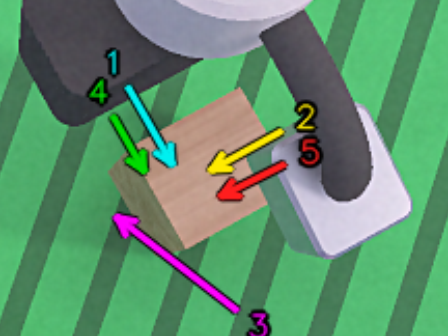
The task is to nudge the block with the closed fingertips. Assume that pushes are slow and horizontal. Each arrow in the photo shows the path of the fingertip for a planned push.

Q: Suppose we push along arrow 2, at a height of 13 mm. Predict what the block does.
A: It slides along with almost no turn.
